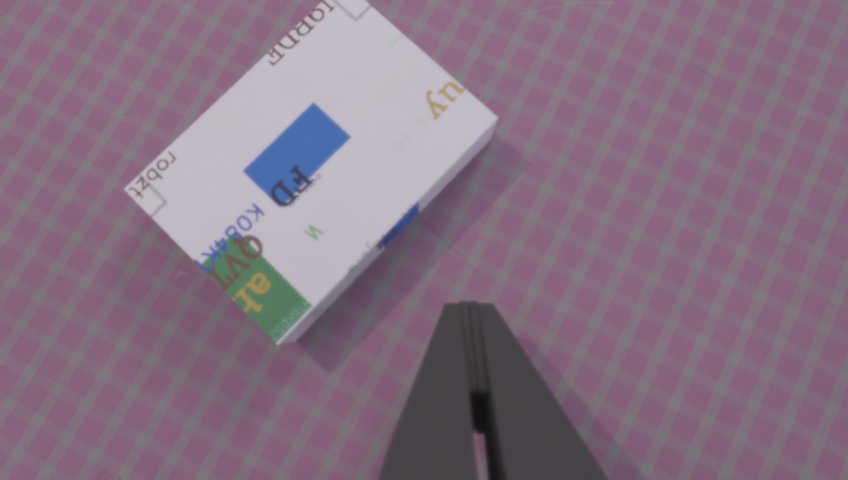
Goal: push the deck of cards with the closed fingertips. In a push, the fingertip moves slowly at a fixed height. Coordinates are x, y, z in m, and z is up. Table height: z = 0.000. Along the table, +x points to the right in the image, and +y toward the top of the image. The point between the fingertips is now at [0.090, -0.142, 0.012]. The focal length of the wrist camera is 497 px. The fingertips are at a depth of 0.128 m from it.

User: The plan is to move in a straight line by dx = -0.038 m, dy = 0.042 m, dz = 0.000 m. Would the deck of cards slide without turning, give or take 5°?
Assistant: Yes
